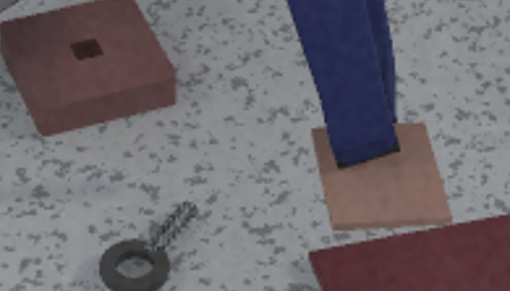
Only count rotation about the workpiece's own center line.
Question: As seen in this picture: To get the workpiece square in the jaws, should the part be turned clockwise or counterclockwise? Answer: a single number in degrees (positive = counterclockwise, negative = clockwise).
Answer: 18

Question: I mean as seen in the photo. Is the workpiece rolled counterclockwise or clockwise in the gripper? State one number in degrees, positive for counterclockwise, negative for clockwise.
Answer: -18
